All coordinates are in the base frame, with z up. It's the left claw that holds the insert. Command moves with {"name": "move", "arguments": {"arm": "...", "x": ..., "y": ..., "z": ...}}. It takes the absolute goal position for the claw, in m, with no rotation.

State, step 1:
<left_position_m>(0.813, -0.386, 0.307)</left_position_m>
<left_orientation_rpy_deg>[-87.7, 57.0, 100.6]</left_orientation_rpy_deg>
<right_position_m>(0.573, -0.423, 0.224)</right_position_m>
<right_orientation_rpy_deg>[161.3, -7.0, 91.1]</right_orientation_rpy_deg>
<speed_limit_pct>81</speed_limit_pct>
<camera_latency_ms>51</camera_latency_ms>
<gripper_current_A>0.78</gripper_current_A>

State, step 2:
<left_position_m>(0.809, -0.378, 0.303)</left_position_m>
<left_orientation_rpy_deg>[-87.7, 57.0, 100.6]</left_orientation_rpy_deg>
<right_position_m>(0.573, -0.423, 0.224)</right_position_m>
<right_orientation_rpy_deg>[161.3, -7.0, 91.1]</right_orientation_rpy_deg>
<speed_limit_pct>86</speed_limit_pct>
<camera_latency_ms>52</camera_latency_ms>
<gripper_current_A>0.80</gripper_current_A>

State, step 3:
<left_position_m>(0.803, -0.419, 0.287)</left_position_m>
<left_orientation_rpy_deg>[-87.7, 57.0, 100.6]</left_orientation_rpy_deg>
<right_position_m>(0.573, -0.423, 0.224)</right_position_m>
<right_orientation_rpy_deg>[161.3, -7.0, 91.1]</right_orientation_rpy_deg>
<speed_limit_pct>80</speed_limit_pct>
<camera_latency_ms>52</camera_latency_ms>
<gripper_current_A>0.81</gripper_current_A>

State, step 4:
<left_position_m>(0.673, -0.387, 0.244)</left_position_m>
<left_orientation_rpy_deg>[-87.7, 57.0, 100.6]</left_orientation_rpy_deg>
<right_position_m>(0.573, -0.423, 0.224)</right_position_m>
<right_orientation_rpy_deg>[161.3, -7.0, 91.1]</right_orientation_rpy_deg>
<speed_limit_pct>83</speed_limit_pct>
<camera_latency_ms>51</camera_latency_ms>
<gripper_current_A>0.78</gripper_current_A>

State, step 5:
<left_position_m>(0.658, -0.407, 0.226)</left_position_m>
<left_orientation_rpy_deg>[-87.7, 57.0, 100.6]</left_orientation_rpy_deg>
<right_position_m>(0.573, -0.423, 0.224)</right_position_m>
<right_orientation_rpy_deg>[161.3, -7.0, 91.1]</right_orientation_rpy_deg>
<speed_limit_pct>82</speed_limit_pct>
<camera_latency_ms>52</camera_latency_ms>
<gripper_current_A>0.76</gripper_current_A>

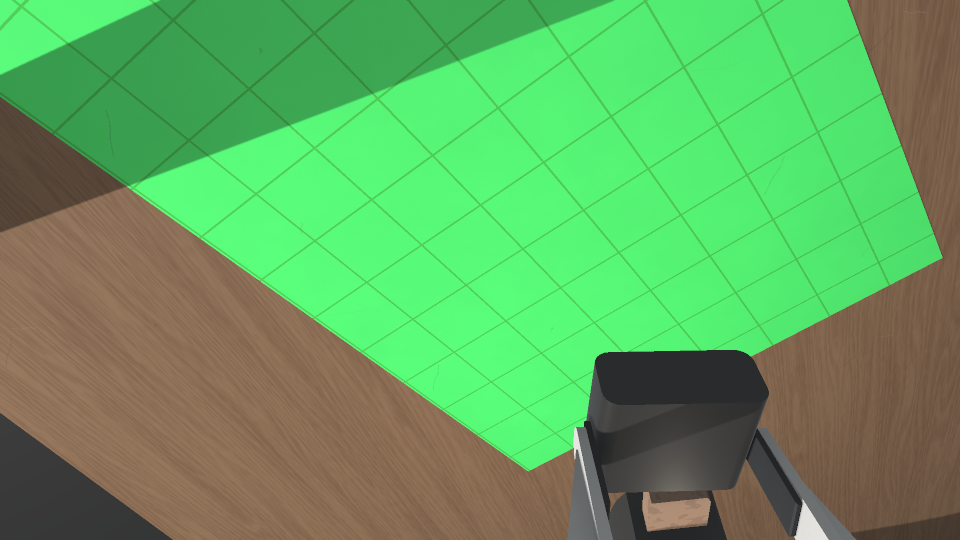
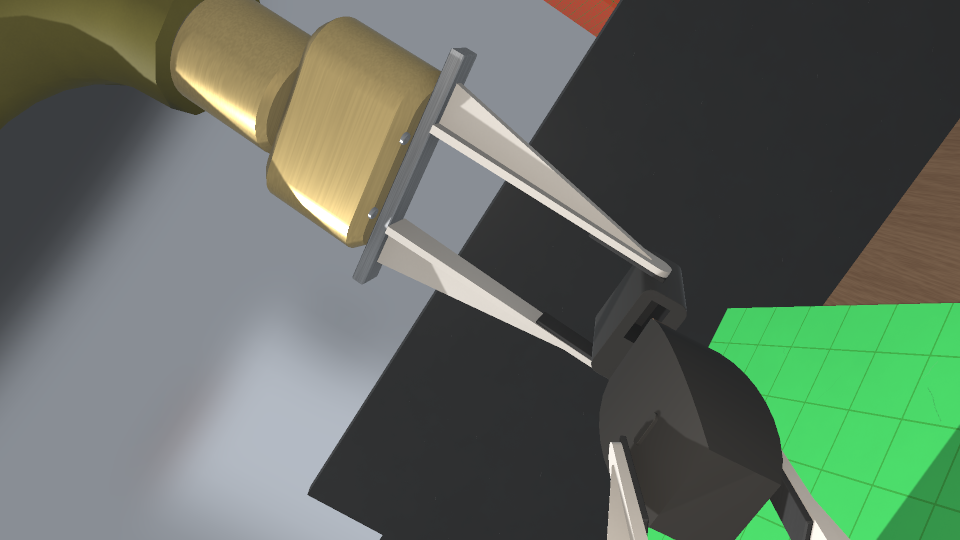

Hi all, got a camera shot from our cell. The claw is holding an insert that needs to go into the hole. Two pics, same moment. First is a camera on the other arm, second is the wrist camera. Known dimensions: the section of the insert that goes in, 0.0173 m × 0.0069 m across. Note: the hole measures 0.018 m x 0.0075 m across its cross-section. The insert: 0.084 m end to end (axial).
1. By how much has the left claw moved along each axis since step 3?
(-0.145, 0.012, -0.061)
